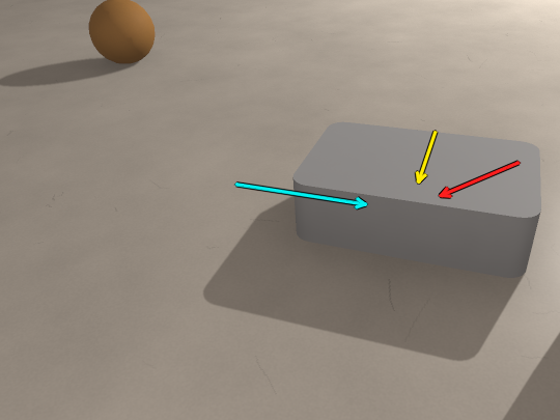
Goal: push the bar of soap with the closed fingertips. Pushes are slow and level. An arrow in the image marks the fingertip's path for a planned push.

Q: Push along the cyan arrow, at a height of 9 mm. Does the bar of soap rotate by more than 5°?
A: Yes

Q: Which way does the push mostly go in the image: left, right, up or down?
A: right

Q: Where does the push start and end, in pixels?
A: From [236, 184] to [365, 204]
